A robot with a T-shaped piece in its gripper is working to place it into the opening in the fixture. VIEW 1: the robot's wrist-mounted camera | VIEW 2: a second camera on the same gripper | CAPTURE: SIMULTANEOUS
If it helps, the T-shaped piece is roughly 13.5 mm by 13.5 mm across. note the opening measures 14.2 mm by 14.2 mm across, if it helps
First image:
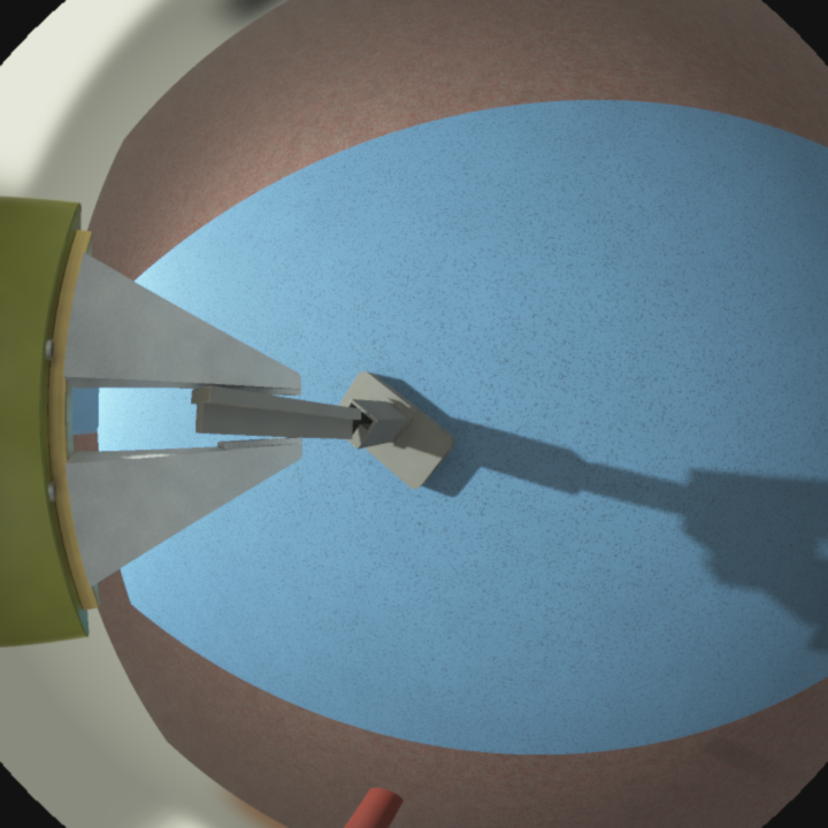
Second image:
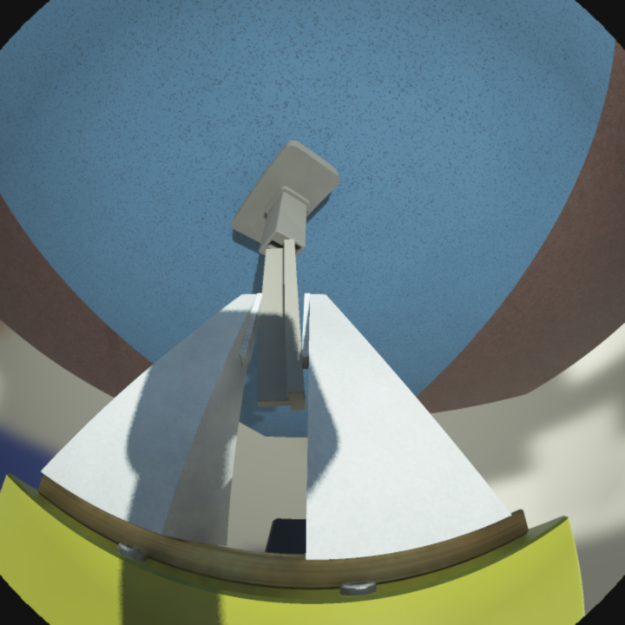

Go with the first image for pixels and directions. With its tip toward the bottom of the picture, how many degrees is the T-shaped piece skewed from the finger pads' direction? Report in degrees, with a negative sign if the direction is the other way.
+5
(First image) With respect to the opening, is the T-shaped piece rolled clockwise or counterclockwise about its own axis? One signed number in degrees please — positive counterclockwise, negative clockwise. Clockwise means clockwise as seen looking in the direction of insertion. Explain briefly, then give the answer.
Across its tip, its midline runs from (348, 439) to (349, 409)
Matched to the opening, that would run from (342, 436) to (356, 412)
So it's rolled about 38° counterclockwise
Answer: +38
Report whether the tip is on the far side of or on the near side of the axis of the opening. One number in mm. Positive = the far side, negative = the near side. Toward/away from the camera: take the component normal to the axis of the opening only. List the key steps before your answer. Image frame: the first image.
The first image: tip at (349, 424), opening at (354, 424)
The second image: tip at (280, 251), opening at (281, 249)
Let g be the gap along the axis, d the offset away from the first image's camera, and s the offset downward in the first image
s ≈ 0.0 mm
In the first image it looks 2.2 mm out along the axis: 0.5 g + 0.87 d = 2.2
In the second image it looks 1.0 mm out along the axis: 0.66 g - 0.73 d + 0.17 s = 1.0
Solving: g = 2.6 mm, d = 1.0 mm
Answer: +1.0
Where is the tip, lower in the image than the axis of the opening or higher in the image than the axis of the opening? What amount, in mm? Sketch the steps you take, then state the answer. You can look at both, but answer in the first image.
Tip at (349, 424), opening at (354, 424)
Gap along the axis ≈ 2.7 mm
Pushed straight in, it lands at (352, 424)
Its miss has a component of 0.0 px toward the bottom of the picture
Scale that way ≈ 2.18 px/mm
Offset = 0.0 / 2.18 = 0.0 mm
Answer: 0.0 mm
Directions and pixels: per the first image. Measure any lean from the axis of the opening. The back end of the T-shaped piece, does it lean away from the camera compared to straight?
Yes
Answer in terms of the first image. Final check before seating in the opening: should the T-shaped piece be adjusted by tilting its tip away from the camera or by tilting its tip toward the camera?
It should be adjusted by tilting its tip 7° away from the camera.
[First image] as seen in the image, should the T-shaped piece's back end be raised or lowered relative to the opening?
it should be lowered.
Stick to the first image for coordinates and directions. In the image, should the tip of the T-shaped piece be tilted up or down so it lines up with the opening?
up
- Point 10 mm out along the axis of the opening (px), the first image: (342, 424)
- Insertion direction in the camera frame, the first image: [0.33, -0.01, 0.94]
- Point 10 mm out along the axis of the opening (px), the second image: (279, 263)
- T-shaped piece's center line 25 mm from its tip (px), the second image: (280, 286)
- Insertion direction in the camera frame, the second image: [0.00, -0.82, 0.57]
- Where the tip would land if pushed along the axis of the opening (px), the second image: (281, 248)
